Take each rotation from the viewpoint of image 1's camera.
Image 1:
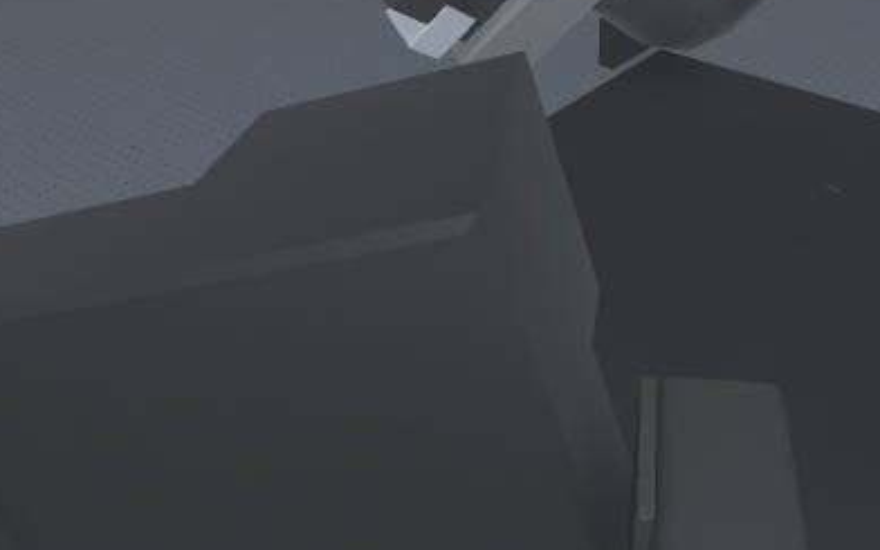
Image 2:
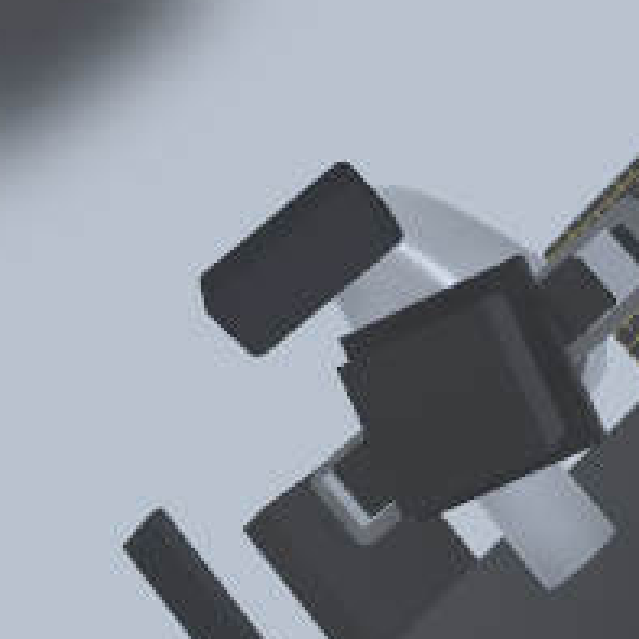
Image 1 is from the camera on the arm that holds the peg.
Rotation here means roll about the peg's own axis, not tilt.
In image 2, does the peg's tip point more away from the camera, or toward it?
Toward

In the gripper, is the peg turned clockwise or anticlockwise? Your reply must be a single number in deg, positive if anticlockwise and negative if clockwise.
17

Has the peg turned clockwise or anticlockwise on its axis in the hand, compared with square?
Anticlockwise
